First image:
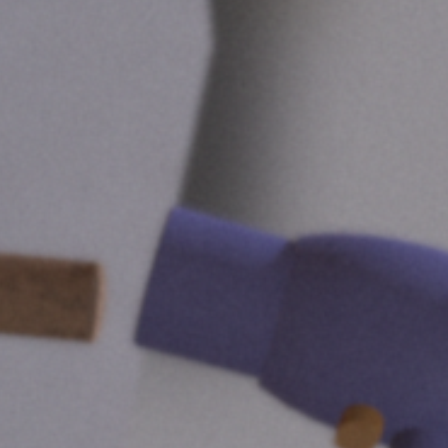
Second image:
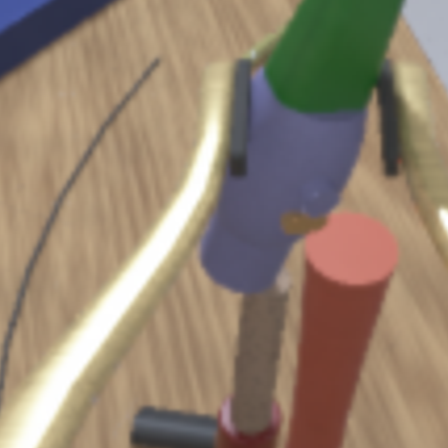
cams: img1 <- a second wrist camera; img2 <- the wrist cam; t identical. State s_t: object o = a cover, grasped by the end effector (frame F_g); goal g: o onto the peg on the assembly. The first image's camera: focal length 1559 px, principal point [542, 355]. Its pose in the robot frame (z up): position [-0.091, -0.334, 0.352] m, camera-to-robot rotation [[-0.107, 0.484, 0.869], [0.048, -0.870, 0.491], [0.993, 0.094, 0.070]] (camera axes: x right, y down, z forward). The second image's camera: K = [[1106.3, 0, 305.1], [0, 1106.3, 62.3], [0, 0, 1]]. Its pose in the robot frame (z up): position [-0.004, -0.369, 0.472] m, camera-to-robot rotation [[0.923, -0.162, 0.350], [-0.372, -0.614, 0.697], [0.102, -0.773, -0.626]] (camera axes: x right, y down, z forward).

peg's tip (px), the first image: [97, 302]
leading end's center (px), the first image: [152, 275]
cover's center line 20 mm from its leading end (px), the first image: [342, 328]
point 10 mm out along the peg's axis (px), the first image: [193, 311]
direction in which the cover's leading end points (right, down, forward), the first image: [-0.94, -0.26, -0.20]
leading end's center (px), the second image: [239, 260]
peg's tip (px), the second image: [267, 278]
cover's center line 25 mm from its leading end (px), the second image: [282, 163]
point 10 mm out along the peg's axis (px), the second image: [271, 241]
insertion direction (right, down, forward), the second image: [-0.10, 0.77, 0.63]
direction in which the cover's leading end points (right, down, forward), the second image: [-0.31, 0.73, 0.60]
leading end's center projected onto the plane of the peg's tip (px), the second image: [236, 283]
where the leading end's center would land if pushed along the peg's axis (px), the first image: [90, 269]
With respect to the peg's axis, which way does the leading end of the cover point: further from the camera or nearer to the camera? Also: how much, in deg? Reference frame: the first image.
7.3° nearer
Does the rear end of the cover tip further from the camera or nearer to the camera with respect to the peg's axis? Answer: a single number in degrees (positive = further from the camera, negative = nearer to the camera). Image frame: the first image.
7.3
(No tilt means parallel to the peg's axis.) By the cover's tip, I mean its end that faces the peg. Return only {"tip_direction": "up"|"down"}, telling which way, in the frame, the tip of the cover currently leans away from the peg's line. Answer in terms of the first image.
{"tip_direction": "up"}
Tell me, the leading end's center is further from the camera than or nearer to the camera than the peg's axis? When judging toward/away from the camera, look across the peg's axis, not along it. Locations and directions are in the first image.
nearer
